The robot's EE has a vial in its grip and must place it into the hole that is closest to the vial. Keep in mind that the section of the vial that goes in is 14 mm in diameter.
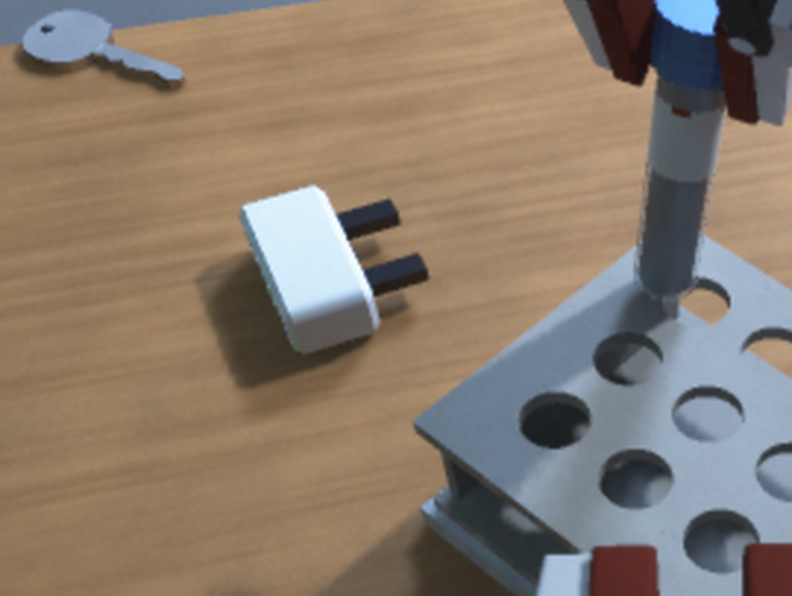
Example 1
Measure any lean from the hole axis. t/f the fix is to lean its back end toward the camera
true
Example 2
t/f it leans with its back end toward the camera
false
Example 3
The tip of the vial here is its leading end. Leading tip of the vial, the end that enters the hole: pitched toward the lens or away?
Toward the lens
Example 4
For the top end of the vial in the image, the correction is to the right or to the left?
left
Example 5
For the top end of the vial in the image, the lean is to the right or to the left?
right
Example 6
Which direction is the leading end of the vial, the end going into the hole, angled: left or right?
left
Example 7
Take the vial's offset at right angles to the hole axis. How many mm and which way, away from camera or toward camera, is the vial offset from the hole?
2.7 mm away from the camera.
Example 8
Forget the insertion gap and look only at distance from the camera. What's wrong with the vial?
Too far from the camera.
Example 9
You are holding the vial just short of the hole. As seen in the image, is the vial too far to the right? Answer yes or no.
No
